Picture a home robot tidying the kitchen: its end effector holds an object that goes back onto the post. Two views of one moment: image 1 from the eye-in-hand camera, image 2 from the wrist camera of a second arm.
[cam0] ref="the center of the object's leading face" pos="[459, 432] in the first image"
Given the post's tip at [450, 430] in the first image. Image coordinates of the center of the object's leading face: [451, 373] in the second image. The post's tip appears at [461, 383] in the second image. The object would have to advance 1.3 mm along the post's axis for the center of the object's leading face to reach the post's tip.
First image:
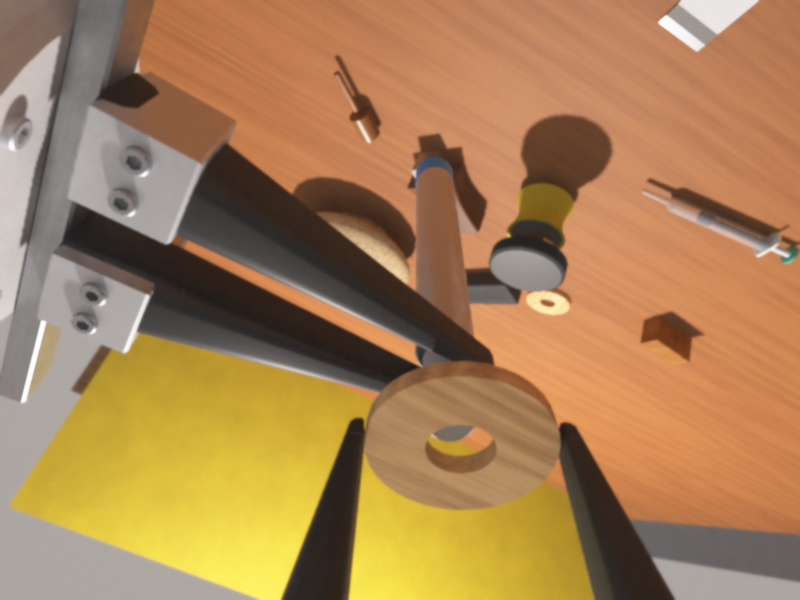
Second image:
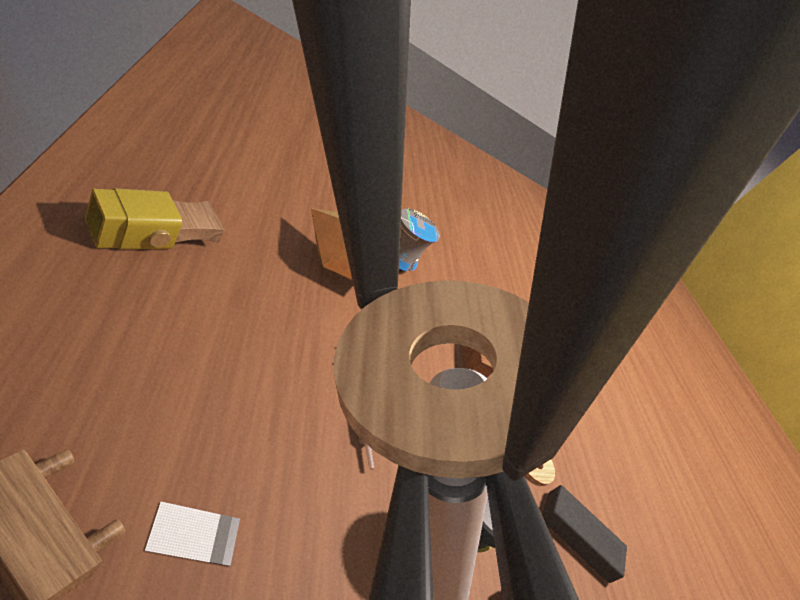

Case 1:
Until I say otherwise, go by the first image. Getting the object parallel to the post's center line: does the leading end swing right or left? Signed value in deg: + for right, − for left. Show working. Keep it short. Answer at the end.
Leading end at [459, 432]
10 mm back along its center line: [461, 474]
If it were straight, that would be at [463, 476]
The difference has a component of 1.4 px left
At about 5.56 px/mm, that's 1.4 / 5.56 = 0.3 mm
Its tail end leans asin(0.3 / 10) = 2° that way, so its leading end points right
=> -2
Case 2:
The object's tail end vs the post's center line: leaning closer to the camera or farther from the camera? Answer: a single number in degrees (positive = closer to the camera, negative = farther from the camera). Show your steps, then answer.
Leading end at [459, 432]
10 mm back along its center line: [461, 474]
If it were straight, that would be at [463, 476]
The difference has a component of 1.9 px closer to the camera
At about 3.36 px/mm, that's 1.9 / 3.36 = 0.6 mm
Its tail end leans asin(0.6 / 10) = 3° that way, so its leading end points farther from the camera
=> 3
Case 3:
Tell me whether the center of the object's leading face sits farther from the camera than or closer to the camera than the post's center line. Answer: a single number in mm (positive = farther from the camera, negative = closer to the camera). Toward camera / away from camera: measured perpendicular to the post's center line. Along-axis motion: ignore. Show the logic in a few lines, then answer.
The first image: leading end at [459, 432], post at [450, 430]
The second image: leading end at [451, 373], post at [461, 383]
Let g be the gap along the axis, d the offset away from the first image's camera, and s the offset to the right in the first image
s ≈ 1.8 mm
In the first image it looks 0.5 mm out along the axis: 0.77 g + 0.64 d - 0.01 s = 0.5
In the second image it looks -1.8 mm across the axis (right is positive): 0.67 d - 0.74 s = -1.8
Solving: g = 1.3 mm, d = -0.7 mm
=> -0.7
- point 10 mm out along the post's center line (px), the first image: [453, 473]
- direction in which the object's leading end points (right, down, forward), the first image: [0.06, -0.55, 0.84]
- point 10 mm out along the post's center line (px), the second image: [466, 337]
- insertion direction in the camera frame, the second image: [0.00, 0.79, 0.61]
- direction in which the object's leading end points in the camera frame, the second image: [0.03, 0.75, 0.66]
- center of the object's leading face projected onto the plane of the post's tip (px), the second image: [451, 379]
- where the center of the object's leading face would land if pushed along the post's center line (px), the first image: [459, 427]
